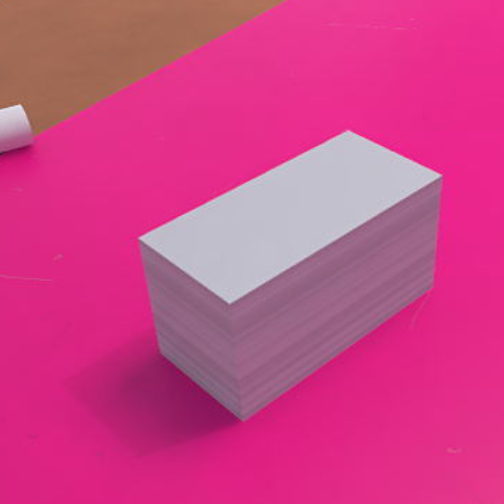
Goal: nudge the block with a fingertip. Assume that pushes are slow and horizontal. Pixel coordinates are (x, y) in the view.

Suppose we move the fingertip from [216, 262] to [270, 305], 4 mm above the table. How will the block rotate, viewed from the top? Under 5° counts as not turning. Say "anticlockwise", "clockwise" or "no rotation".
anticlockwise
